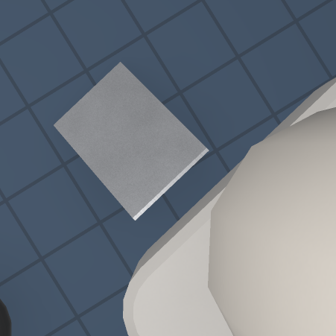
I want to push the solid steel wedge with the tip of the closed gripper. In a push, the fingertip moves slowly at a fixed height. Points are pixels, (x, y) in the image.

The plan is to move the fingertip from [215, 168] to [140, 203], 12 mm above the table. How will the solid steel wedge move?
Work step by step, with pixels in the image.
In the image, it goes mostly left.
The center of mass is at [141, 151].
The push's line passes below the center of mass.
Pushing left, below the center of mass, turns it clockwise.
Answer: It slides, and turns clockwise by about 10° (seen from above).
